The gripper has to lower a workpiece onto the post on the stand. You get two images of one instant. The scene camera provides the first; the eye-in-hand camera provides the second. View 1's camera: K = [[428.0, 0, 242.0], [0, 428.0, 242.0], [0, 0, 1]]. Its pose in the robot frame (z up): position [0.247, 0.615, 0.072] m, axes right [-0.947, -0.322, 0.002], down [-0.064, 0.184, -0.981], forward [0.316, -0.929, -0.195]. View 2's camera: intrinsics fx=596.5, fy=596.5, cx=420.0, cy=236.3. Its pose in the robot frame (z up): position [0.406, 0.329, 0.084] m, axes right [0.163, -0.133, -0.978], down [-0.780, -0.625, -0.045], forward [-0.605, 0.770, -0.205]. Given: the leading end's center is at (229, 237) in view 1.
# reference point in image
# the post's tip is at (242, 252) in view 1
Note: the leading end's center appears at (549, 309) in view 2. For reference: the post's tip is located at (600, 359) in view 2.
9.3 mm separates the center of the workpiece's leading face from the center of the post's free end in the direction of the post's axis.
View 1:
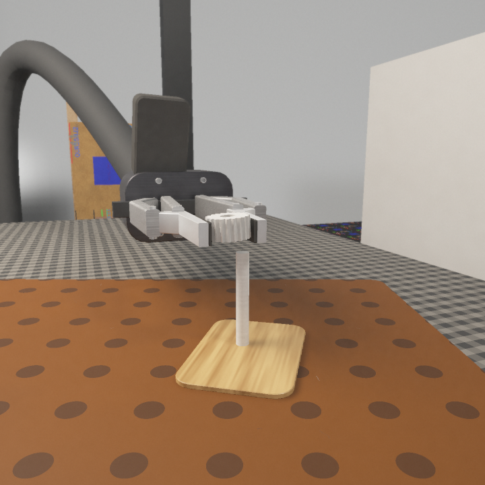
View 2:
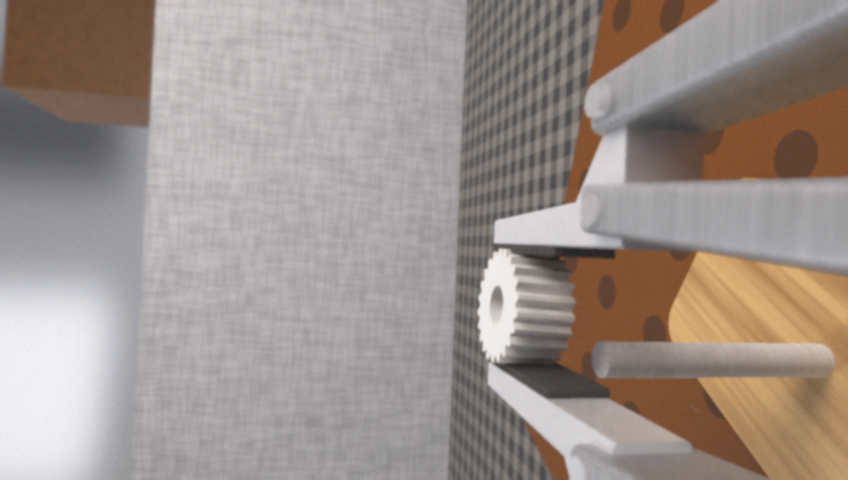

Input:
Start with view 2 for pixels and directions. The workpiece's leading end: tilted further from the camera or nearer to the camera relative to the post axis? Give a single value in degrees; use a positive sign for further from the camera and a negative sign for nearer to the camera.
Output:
1
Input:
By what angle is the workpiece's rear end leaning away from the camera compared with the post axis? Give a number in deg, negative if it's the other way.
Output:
-1
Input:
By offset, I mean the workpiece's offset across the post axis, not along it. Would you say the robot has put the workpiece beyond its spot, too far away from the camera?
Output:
Yes
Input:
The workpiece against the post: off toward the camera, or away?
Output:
away
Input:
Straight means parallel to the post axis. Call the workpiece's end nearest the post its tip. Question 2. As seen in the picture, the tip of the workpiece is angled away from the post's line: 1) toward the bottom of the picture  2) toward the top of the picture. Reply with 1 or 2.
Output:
1
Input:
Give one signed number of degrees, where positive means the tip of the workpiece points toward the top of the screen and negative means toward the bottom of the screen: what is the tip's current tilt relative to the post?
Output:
-4
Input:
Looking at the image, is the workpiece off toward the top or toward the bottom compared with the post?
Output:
It's off toward the top of the image.
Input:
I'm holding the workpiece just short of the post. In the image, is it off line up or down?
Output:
up
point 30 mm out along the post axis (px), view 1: (242, 196)
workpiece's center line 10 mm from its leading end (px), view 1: (227, 218)
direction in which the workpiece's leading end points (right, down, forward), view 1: [0.06, 0.98, 0.21]
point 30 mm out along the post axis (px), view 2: (456, 359)
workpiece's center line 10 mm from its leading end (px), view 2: (503, 305)
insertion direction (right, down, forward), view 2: [0.98, 0.05, 0.21]
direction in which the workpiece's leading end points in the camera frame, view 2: [0.97, 0.11, 0.21]
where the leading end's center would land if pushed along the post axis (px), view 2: (590, 310)
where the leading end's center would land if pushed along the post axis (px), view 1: (229, 255)
